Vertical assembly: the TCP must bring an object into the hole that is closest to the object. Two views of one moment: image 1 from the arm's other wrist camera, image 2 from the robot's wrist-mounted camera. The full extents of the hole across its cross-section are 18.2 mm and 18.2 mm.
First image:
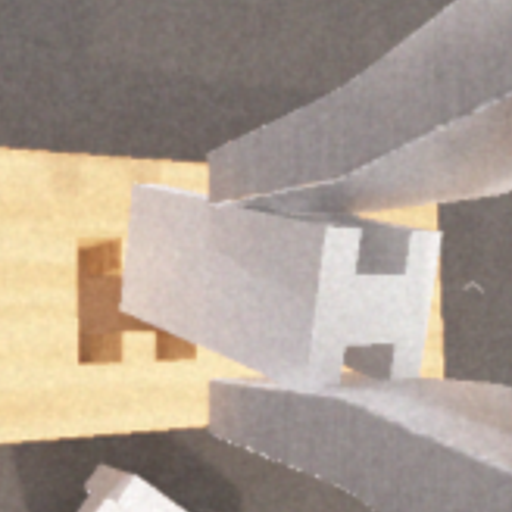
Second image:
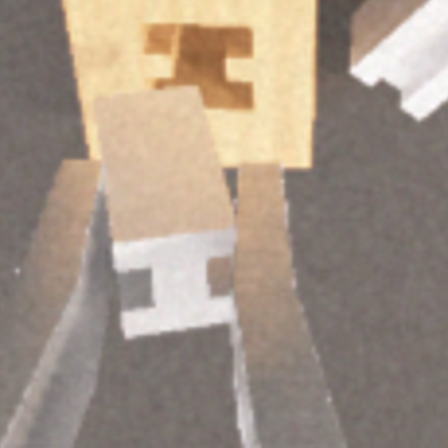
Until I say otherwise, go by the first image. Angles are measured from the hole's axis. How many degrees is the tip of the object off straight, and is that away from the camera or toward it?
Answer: 6°, toward the camera
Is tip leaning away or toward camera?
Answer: toward
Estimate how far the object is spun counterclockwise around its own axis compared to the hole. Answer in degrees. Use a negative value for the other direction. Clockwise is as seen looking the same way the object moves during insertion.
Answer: 0
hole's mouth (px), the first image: (138, 300)
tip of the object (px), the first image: (180, 248)
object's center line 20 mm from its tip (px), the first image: (275, 278)
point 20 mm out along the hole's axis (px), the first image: (195, 292)
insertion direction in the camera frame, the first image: [-0.50, 0.06, 0.87]
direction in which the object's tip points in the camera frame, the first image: [-0.62, -0.20, 0.76]
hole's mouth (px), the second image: (198, 68)
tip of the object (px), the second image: (149, 134)
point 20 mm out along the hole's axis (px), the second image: (184, 150)
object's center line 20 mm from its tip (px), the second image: (165, 210)
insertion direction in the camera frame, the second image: [0.04, -0.70, 0.71]
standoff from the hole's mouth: 16.3 mm
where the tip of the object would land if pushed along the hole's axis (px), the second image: (163, 68)
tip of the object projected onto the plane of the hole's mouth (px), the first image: (135, 259)
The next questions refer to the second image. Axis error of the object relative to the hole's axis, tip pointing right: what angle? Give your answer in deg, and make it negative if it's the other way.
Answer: -13
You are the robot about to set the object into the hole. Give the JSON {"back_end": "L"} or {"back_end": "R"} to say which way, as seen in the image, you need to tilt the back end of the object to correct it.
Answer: {"back_end": "L"}
